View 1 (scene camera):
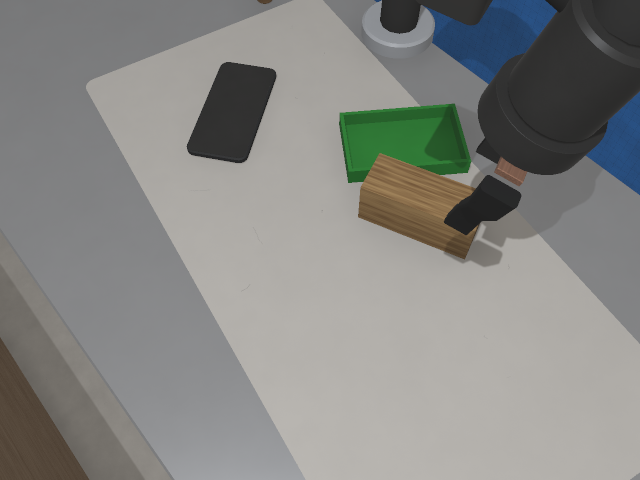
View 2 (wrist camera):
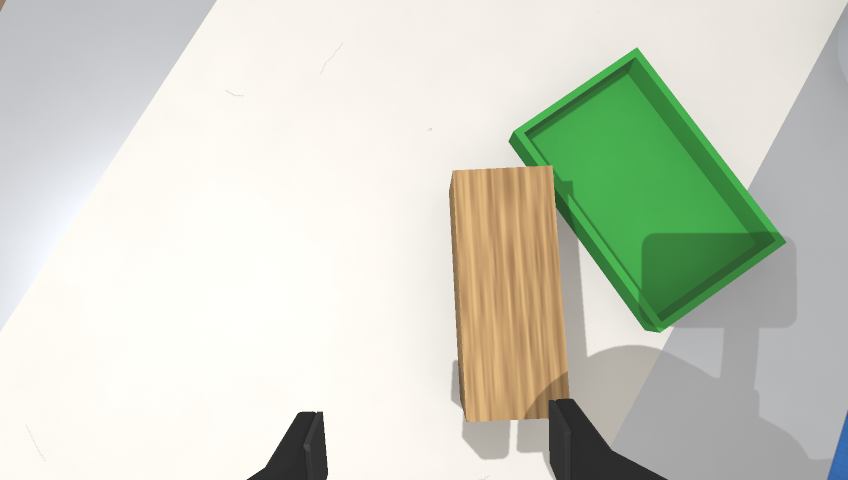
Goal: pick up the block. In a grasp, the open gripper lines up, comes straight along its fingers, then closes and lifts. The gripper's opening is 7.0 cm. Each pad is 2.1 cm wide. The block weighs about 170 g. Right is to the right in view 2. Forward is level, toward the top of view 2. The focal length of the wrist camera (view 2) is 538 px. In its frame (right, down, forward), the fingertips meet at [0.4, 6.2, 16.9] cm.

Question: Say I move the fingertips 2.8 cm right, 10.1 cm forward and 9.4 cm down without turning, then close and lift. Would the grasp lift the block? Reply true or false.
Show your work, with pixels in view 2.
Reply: Open fingertips: [420, 185] and [558, 178]
Their height above the table: 3.4 cm
Way in: clear.
The fingers overlap it by 2.2 cm from their tips.
Width at the pads: 4.7 cm
Once gripped, the pads press on it head-on.
Weight: about 170 g
Center of mass: [502, 291]
The pads can hold that.
Answer: true

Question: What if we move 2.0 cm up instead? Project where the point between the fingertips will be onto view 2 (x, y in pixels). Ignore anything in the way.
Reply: [438, 456]

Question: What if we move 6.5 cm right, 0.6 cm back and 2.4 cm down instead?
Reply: [620, 436]

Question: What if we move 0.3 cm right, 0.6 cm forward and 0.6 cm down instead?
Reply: [444, 412]

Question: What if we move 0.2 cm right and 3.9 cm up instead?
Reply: [446, 479]

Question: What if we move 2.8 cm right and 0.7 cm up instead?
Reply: [530, 443]

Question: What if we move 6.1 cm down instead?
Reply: [435, 399]

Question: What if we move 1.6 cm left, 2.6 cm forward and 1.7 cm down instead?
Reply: [389, 346]
